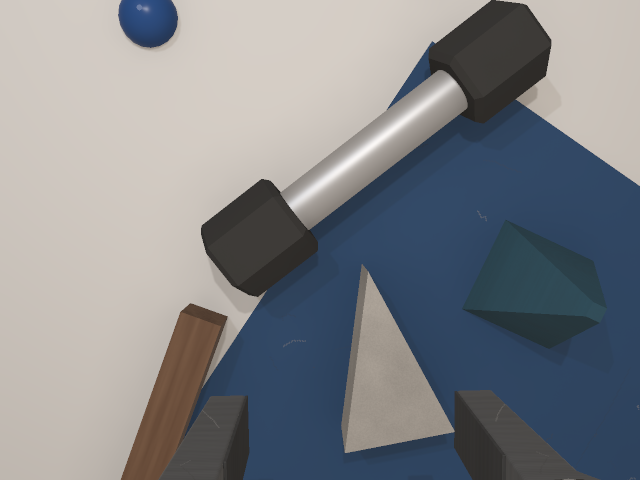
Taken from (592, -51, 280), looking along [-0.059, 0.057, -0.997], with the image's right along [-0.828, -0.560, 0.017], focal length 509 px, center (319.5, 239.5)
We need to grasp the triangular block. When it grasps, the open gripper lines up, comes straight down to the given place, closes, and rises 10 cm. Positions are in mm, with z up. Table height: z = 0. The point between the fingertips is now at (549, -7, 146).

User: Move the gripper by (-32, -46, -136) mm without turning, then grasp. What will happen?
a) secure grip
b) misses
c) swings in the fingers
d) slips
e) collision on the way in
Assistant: e

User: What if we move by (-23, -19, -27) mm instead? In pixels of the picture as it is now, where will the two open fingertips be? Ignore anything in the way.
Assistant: (352, 377) and (523, 374)

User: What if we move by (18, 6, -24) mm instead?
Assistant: (199, 374) and (375, 370)

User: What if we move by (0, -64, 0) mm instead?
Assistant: (382, 229) and (592, 225)

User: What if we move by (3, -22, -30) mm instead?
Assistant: (291, 324) and (461, 321)

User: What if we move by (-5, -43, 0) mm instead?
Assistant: (351, 304) and (559, 300)

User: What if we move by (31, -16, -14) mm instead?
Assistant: (195, 301) and (385, 298)

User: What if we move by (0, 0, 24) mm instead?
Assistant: (235, 471) and (484, 465)

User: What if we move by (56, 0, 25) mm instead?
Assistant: (15, 336) and (276, 331)
